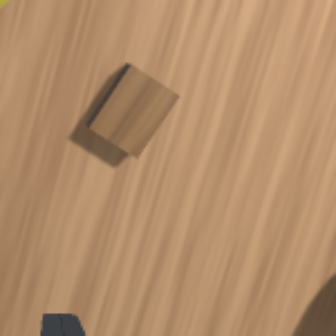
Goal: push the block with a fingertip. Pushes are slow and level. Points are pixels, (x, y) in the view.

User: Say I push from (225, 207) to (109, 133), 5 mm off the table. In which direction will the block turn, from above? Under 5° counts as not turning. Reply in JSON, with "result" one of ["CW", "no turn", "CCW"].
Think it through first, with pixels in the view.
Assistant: In the view, it goes mostly left.
The center of mass is at (131, 110).
The push's line passes below the center of mass.
Pushing left, below the center of mass, turns it clockwise.
Answer: {"result": "CW"}
